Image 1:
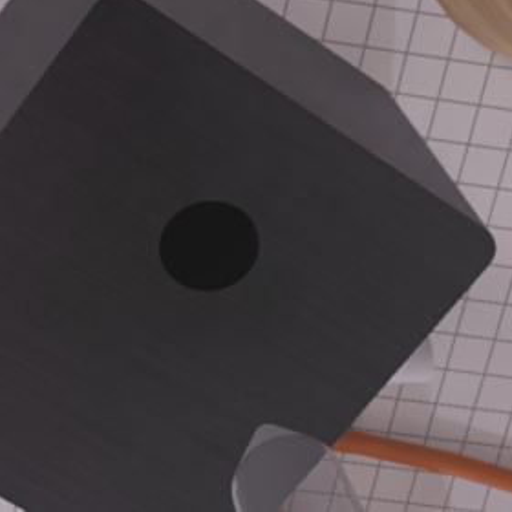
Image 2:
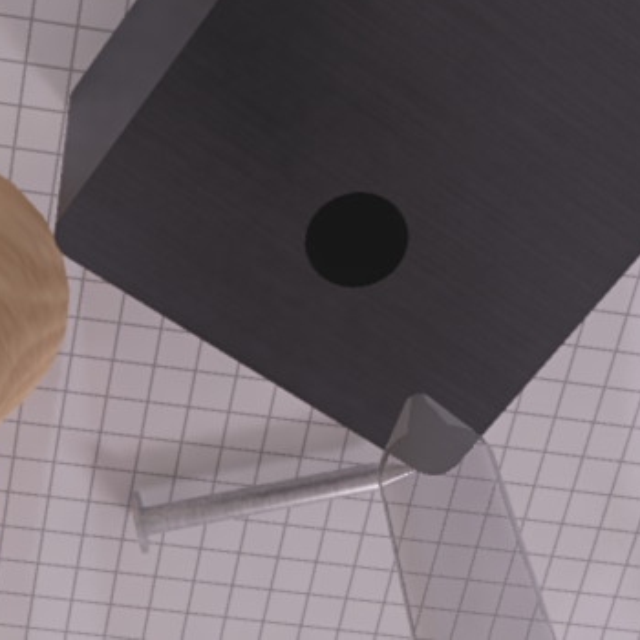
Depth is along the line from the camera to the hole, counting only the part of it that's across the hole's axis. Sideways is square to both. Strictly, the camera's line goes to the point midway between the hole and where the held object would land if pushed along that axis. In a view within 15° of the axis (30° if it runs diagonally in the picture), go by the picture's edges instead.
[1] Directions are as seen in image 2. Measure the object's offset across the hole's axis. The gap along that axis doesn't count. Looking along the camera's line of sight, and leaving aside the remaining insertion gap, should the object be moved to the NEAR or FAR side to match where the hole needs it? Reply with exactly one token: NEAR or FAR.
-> FAR

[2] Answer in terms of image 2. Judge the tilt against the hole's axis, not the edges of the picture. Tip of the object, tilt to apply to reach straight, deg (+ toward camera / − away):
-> -5.8°

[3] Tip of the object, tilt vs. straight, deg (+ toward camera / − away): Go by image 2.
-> 5.8°

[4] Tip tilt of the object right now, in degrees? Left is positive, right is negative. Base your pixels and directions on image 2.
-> -3.9°

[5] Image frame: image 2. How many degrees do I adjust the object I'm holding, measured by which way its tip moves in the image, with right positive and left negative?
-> -3.9°

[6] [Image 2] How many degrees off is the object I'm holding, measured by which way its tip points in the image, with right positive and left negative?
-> 3.9°
